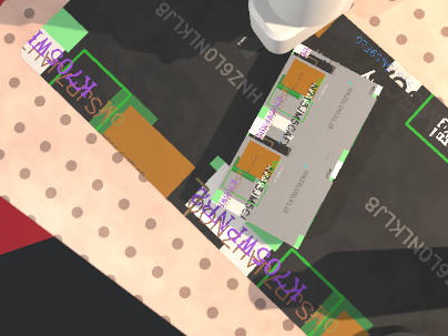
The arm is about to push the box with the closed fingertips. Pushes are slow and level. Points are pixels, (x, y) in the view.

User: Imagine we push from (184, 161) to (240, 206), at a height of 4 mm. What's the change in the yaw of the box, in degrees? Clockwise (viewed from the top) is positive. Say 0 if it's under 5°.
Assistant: -18
